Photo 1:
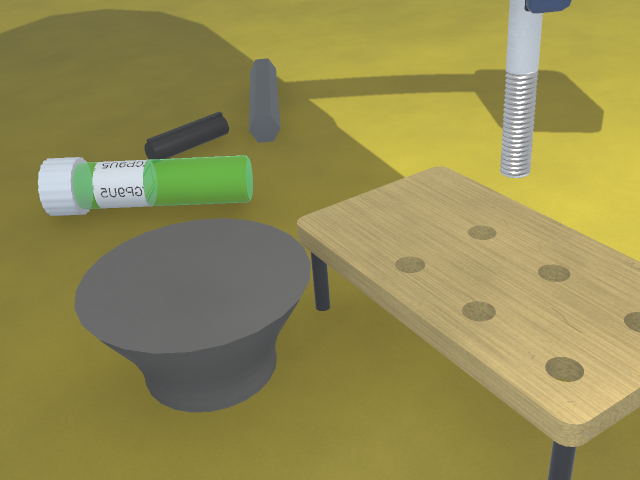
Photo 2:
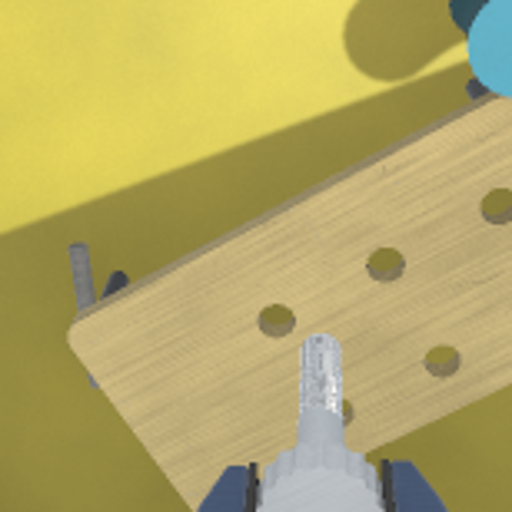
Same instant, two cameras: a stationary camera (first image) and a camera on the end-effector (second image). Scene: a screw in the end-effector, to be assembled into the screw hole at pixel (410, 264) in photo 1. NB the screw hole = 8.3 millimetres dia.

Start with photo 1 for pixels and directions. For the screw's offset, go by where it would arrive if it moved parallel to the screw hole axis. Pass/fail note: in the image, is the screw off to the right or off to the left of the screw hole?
Off to the right
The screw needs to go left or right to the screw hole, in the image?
Left
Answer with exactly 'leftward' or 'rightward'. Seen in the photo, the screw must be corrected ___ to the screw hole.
leftward
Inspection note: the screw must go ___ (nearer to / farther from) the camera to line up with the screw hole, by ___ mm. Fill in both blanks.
Nearer to, 10.8 mm
